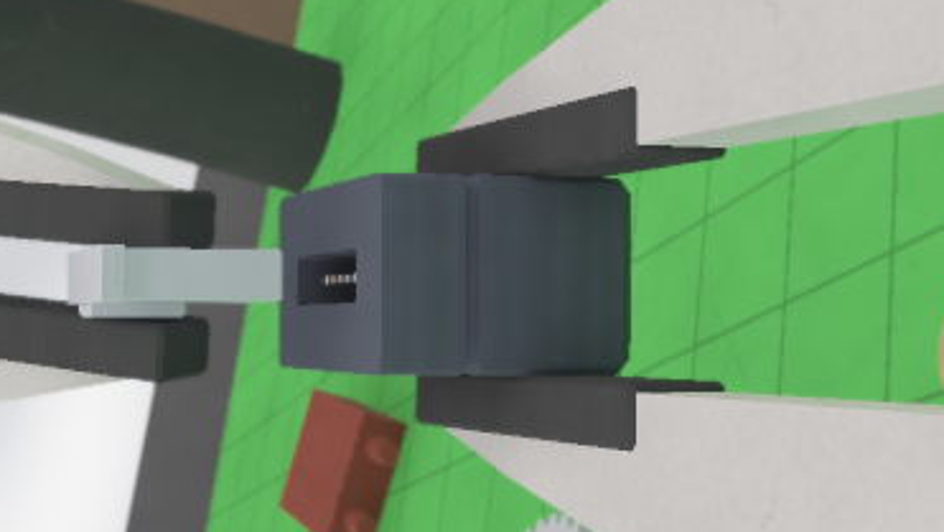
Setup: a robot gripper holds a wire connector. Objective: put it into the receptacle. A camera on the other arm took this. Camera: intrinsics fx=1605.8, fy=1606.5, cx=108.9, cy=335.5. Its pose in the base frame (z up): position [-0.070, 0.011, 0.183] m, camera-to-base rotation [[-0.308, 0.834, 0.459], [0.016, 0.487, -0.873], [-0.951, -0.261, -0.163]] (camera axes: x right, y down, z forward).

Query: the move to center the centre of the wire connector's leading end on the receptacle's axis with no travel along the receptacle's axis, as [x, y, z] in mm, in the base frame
[0.0, 0.0, 0.0]
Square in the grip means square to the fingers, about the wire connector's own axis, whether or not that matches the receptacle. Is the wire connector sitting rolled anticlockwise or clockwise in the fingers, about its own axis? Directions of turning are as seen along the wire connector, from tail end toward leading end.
anticlockwise
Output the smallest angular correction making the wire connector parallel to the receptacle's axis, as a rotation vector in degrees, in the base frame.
[0, 0, 0]
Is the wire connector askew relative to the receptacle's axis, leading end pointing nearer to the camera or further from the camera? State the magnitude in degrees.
0°
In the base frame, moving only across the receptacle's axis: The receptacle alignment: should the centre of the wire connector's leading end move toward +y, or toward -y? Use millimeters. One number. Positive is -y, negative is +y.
0.0
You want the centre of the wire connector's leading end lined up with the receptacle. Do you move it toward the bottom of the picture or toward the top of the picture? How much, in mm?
0.0 mm
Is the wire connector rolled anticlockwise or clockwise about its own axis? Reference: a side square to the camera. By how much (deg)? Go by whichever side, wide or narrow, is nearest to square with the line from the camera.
2° anticlockwise
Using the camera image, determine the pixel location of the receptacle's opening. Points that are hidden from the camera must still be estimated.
(324, 278)
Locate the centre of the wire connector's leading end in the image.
(258, 278)
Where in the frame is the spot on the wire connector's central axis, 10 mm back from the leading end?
(153, 276)
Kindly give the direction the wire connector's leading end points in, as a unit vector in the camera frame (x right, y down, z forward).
[0.98, 0.00, 0.19]
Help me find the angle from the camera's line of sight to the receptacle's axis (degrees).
71
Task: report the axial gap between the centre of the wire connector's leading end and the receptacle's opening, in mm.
6.6
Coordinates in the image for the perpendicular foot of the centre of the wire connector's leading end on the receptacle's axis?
(258, 277)
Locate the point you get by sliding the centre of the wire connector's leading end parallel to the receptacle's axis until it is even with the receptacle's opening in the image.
(324, 278)
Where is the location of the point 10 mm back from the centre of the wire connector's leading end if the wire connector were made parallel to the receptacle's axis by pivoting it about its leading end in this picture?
(153, 277)
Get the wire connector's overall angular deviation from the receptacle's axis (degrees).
0
